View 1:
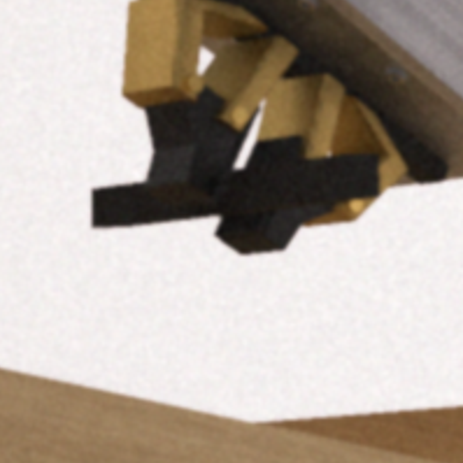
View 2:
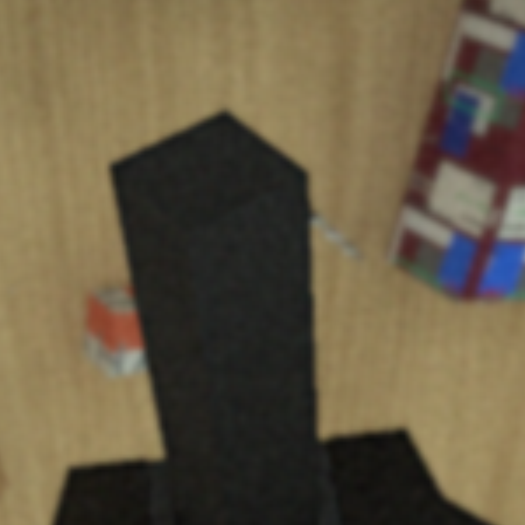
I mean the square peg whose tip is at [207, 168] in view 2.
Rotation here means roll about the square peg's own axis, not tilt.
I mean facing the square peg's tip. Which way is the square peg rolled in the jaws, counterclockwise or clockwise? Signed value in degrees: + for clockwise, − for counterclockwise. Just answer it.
-30
